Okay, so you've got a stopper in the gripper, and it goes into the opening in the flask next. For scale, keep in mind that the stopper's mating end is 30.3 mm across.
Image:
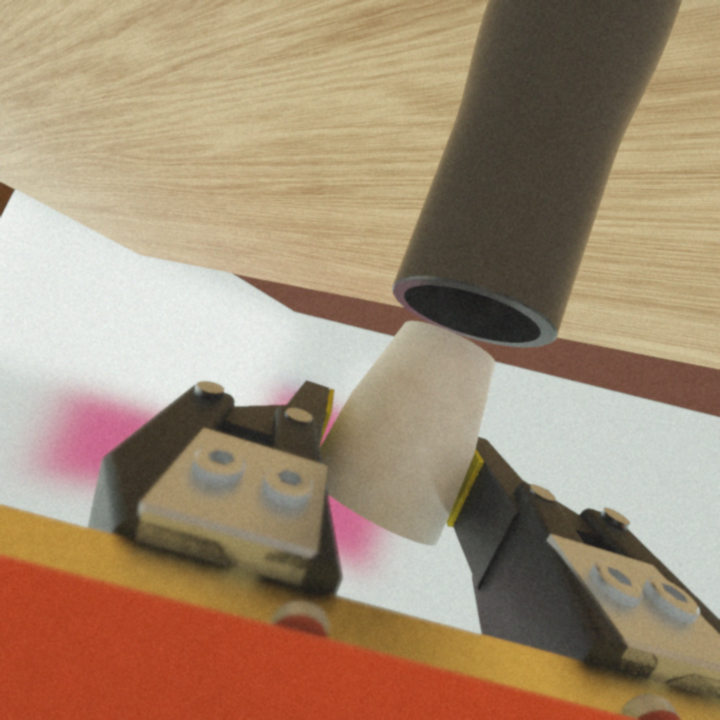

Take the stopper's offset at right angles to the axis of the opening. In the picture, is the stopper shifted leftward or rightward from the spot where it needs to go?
It's shifted leftward.
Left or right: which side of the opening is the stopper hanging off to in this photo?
left
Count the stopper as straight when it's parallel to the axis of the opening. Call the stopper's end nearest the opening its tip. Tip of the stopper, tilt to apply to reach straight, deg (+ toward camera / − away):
2°
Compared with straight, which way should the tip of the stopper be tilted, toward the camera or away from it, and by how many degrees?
Toward the camera, 2°
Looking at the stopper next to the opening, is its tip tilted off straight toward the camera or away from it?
Its tip is tilted off away from the camera.
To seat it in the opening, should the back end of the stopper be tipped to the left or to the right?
right
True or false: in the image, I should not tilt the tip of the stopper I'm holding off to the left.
False
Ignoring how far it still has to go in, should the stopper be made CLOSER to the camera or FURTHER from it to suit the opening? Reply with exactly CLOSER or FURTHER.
CLOSER
